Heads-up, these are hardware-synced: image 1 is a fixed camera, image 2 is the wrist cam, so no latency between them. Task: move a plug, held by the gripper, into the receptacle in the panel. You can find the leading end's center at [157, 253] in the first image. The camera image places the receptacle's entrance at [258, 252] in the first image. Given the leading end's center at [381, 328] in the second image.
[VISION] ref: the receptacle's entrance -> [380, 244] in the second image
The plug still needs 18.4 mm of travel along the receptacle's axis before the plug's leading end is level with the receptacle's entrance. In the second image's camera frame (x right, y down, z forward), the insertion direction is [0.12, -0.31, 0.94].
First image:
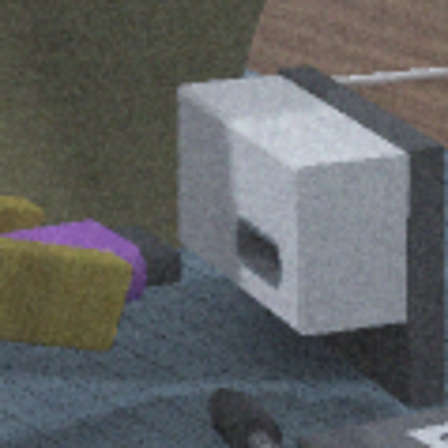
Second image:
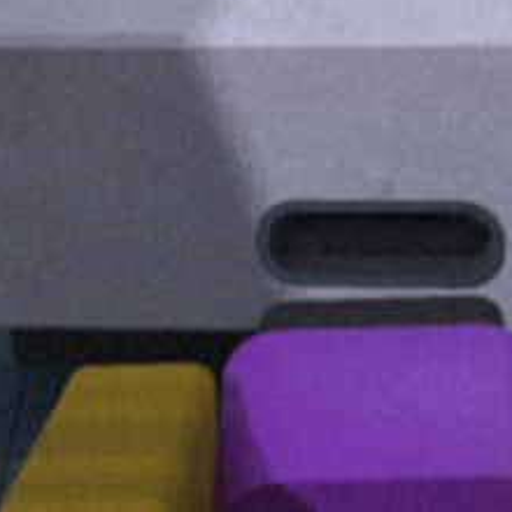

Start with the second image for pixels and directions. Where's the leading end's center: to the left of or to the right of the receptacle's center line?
Right
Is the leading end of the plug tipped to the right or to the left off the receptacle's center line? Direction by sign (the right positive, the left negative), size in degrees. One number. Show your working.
Leading end at [381, 328]
20 mm back along its center line: [386, 481]
If it were straight, that would be at [355, 483]
The difference has a component of 30.0 px to the right
At about 14.3 px/mm, that's 30.0 / 14.3 = 2.1 mm
Its tail end leans asin(2.1 / 20) = 6° that way, so its leading end points to the left
Final answer: -6
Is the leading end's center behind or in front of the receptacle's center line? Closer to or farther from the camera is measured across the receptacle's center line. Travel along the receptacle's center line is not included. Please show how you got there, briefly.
The second image: leading end at [381, 328], receptacle at [380, 244]
The first image: leading end at [157, 253], receptacle at [258, 252]
Let g be the gap along the axis, d the offset away from the second image's camera, and s the offset to the right in the second image
s ≈ 1.3 mm
In the second image it looks 6.5 mm out along the axis: 0.5 g + 0.87 d - 0.01 s = 6.5
In the first image it looks 16.6 mm out along the axis: 0.94 g + 0.16 d - 0.29 s = 16.6
Solving: g = 18.6 mm, d = -3.2 mm
Final answer: In front
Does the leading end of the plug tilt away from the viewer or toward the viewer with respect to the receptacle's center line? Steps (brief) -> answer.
If it were straight, the plug would be seen about 32° from end-on
It's seen about 31° from end-on
Its tail end leans 32 - 31 = 1° toward the viewer, so its leading end points away from the viewer
Final answer: Away
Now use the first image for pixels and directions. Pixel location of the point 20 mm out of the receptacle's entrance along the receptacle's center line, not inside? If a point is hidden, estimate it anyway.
[145, 266]
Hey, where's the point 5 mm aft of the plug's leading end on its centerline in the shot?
[130, 257]
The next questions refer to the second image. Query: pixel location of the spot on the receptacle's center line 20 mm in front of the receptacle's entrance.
[357, 368]
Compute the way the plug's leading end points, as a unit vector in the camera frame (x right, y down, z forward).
[0.01, -0.30, 0.95]
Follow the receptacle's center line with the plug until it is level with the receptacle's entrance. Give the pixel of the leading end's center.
[399, 217]
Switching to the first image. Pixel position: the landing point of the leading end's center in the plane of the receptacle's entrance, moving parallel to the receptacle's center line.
[262, 240]
